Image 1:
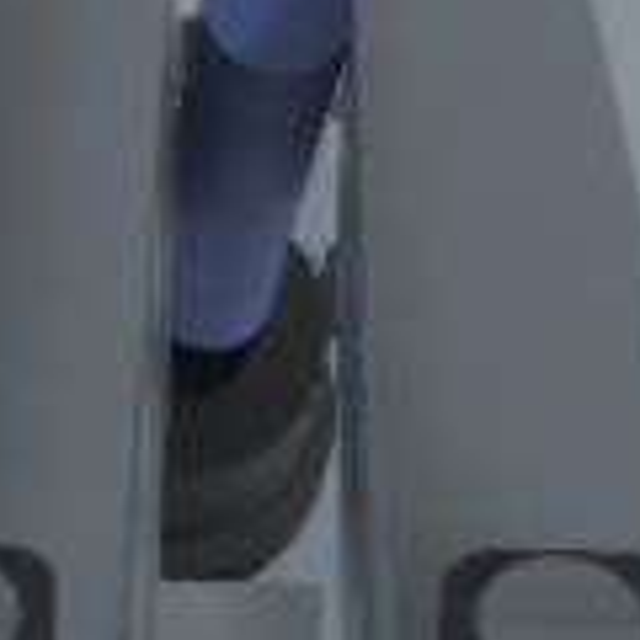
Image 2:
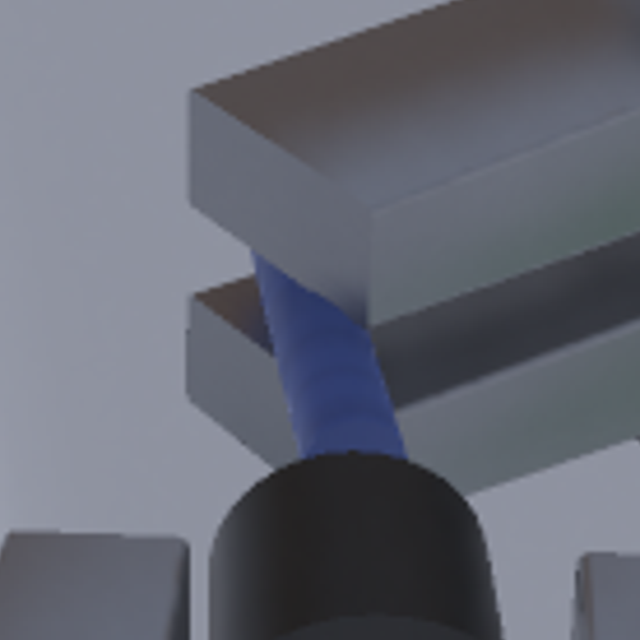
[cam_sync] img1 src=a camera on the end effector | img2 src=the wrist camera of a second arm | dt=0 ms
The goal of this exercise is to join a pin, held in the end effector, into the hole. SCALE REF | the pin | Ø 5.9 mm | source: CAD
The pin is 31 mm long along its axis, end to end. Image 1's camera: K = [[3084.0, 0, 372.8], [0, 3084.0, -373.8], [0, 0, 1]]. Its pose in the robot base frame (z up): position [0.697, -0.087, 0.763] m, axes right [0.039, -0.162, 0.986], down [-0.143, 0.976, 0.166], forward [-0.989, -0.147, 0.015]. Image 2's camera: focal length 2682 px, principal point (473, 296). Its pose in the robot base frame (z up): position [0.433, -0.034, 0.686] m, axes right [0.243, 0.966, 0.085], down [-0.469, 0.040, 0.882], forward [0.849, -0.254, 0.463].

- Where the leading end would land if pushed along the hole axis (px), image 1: (202, 350)
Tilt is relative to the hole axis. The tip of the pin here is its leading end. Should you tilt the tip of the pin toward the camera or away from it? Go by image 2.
away
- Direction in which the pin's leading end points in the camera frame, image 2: [0.17, 0.42, -0.89]
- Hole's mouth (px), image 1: (182, 328)
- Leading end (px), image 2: (356, 467)
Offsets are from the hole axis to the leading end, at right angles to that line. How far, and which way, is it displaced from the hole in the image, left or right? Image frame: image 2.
0.9 mm right
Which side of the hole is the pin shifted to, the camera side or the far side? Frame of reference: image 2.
The far side, 1.1 mm.
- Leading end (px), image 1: (209, 286)
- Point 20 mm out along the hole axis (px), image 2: (330, 375)
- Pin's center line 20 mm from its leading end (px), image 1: (252, 115)
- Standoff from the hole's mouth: 0.0115 m
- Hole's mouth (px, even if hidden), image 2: (348, 566)
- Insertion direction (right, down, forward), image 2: [0.09, 0.47, -0.88]
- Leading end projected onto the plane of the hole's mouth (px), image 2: (368, 583)
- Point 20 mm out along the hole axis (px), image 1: (192, 208)
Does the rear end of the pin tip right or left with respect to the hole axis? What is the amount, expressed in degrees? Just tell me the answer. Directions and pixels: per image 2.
5° left
